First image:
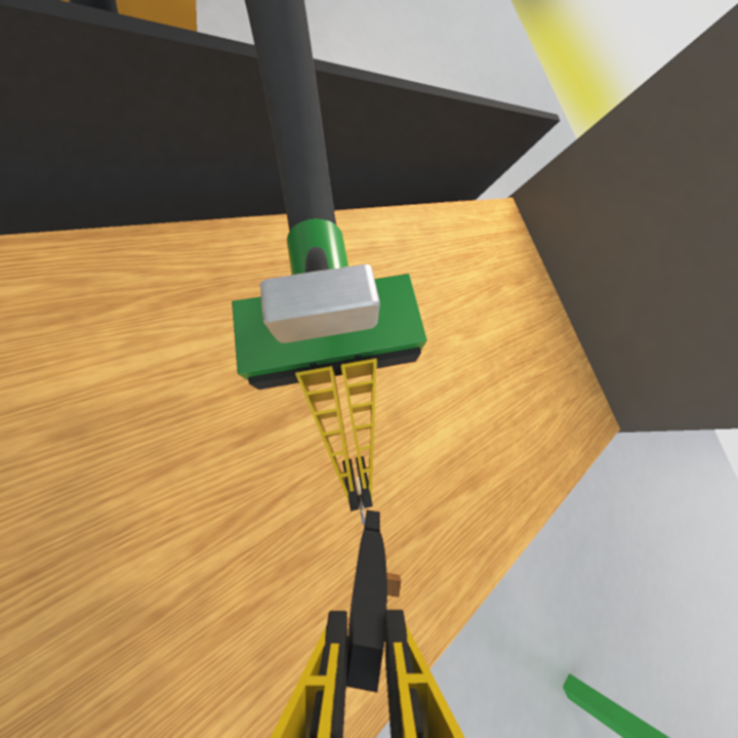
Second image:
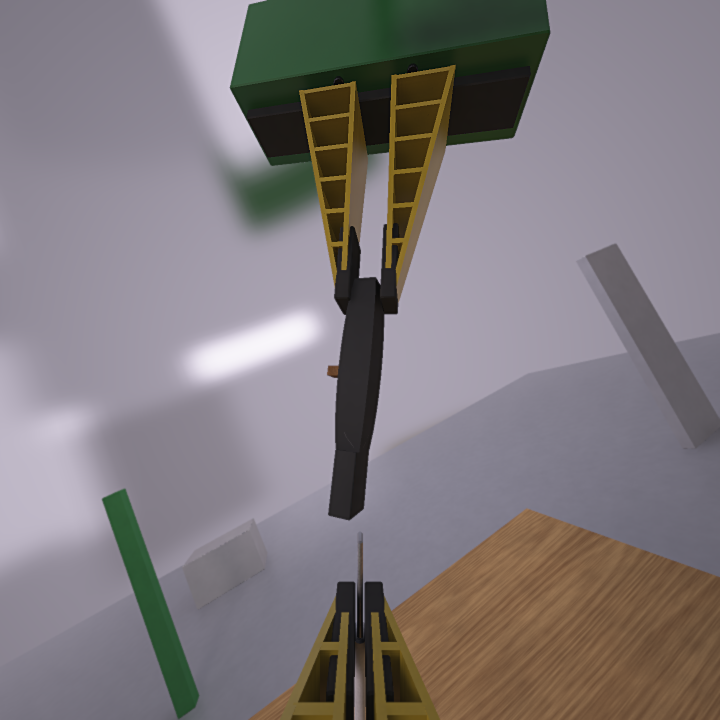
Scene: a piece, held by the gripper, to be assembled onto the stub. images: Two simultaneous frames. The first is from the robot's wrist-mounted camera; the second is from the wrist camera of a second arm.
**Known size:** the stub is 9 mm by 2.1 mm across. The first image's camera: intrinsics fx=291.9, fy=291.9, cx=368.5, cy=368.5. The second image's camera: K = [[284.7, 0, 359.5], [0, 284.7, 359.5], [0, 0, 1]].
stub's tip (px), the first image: (362, 518)
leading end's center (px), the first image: (371, 523)
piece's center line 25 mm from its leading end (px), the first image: (370, 545)
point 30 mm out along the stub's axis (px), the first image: (365, 540)
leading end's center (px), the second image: (346, 512)
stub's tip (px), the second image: (359, 536)
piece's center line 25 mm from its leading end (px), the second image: (353, 442)
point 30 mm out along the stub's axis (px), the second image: (359, 449)
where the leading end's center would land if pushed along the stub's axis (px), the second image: (346, 534)
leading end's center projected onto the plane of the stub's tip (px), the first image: (370, 518)
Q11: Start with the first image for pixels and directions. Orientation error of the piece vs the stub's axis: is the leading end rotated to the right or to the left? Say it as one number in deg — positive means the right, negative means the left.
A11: 6
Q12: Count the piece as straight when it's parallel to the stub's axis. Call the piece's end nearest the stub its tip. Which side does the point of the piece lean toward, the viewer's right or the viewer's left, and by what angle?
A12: The viewer's right, 6°
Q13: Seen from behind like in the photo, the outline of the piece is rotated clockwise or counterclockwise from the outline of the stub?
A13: clockwise
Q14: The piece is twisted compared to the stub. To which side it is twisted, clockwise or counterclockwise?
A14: Clockwise
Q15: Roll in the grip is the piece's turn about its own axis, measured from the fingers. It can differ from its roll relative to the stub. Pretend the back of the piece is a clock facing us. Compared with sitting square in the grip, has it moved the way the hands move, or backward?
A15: It has moved the way the hands move, 9°.
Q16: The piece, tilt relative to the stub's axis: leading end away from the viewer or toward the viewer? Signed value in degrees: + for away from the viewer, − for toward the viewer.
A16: -2
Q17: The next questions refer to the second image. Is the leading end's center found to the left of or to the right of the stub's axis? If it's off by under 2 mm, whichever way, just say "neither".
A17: left
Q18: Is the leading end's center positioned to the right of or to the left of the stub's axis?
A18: left
